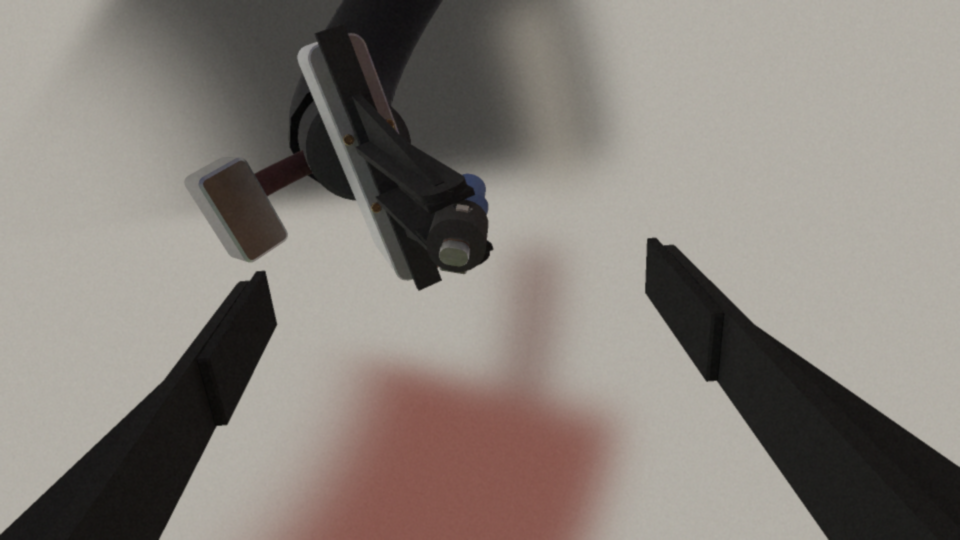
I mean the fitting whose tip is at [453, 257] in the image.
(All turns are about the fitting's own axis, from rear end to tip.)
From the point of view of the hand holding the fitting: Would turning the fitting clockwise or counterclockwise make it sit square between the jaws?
clockwise
